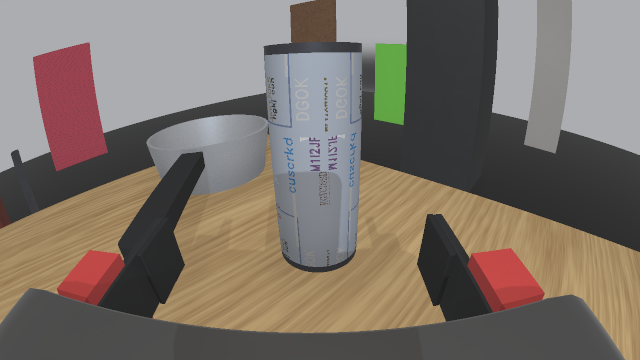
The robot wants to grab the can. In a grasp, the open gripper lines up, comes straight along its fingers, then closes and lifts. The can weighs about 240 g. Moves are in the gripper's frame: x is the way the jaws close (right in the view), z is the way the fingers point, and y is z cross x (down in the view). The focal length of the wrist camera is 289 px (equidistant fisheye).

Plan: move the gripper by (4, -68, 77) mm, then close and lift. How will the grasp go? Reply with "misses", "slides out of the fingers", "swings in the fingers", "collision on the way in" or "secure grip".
secure grip

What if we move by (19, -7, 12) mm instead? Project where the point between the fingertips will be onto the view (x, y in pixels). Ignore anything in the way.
(348, 208)

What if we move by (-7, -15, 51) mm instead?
(286, 152)

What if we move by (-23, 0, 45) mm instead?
(255, 187)
